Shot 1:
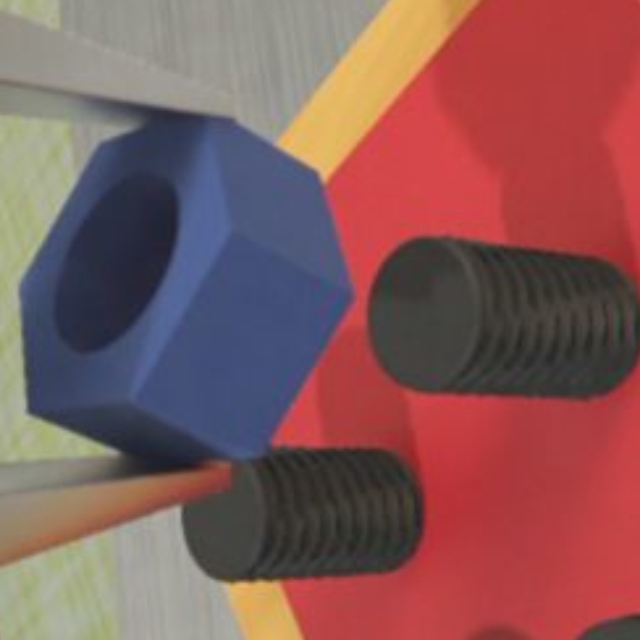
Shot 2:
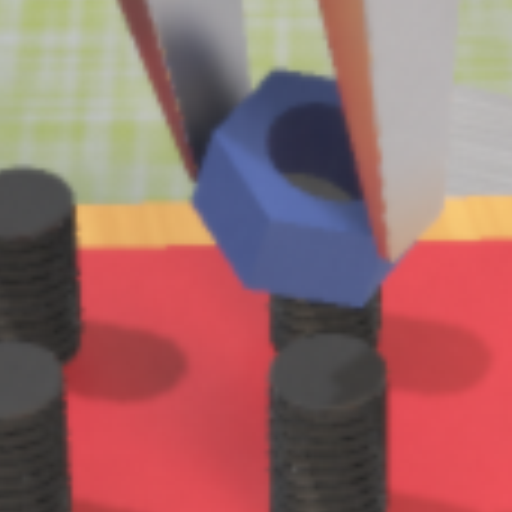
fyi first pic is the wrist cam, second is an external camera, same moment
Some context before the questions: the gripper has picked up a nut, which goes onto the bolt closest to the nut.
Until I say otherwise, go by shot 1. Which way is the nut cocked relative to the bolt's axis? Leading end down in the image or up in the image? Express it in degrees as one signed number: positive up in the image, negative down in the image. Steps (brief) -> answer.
Leading end at (235, 320)
10 mm back along its center line: (165, 286)
If it were straight, that would be at (160, 314)
The difference has a component of 29.0 px up in the image
At about 9.51 px/mm, that's 29.0 / 9.51 = 3.0 mm
Its rear end leans asin(3.0 / 10) = 17° that way, so its leading end points down in the image
So: -17
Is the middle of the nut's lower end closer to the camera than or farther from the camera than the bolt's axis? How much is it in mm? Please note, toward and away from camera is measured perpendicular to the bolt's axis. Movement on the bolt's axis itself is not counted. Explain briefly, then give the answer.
Shot 1: leading end at (235, 320), bolt at (417, 312)
Shot 2: leading end at (304, 222), bolt at (327, 369)
Let g be the gap along the axis, d the offset away from shot 1's camera, and s the offset downward in shot 1
s ≈ 2.7 mm
In shot 1 it looks 19.3 mm out along the axis: 0.7 g + 0.72 d - 0.01 s = 19.3
In shot 2 it looks -3.5 mm across the axis (right is positive): 0.65 d - 0.76 s = -3.5
Solving: g = 29.9 mm, d = -2.2 mm
So: closer, 2.2 mm
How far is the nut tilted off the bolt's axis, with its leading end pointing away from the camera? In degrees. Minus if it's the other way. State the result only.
-1
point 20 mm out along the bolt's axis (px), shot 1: (293, 301)
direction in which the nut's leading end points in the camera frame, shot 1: [0.77, 0.38, 0.51]
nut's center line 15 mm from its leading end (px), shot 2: (327, 160)
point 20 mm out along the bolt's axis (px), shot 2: (327, 272)
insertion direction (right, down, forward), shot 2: [-0.02, 0.86, 0.51]
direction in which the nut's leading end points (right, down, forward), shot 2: [-0.28, 0.73, 0.63]
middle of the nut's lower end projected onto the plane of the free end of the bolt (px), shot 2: (305, 369)
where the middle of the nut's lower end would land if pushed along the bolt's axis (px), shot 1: (429, 336)
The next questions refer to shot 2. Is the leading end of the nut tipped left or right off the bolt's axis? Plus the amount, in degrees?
left, 14°
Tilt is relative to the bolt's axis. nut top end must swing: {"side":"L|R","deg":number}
{"side":"L","deg":14}
